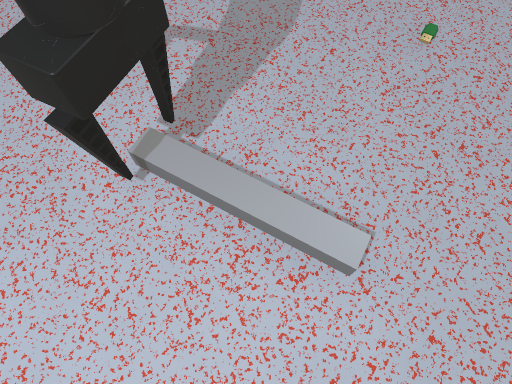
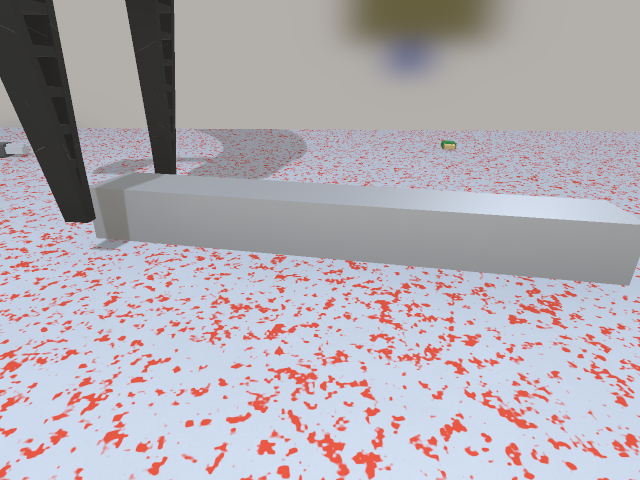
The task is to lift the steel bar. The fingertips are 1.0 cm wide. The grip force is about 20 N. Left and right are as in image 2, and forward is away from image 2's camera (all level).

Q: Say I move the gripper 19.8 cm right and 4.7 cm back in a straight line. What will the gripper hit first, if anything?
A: Nothing
